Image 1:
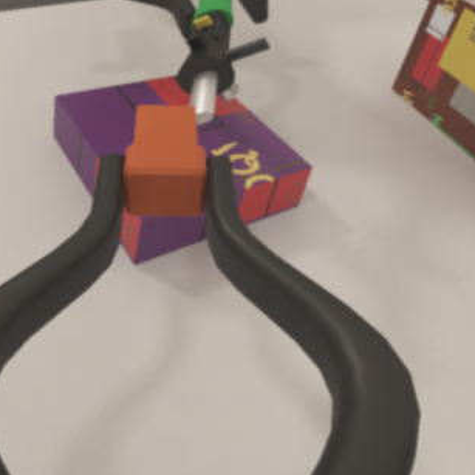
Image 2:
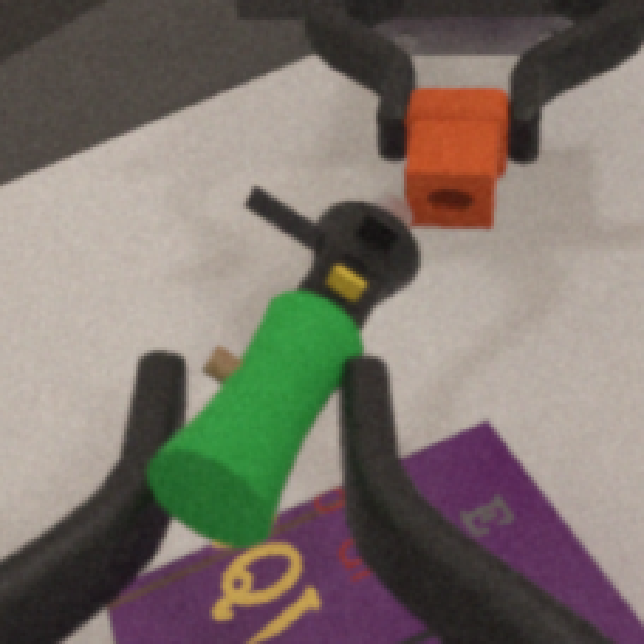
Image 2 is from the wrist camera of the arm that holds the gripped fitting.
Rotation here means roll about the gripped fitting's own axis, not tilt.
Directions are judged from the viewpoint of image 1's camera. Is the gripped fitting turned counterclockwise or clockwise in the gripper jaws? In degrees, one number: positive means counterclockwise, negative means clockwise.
+25

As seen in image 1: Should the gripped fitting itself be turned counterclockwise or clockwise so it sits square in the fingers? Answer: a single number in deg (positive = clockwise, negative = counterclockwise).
+25

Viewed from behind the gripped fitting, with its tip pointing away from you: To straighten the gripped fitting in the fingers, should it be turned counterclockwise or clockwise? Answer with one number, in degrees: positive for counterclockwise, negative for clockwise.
+25

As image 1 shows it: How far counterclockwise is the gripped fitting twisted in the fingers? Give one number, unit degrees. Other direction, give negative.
+25
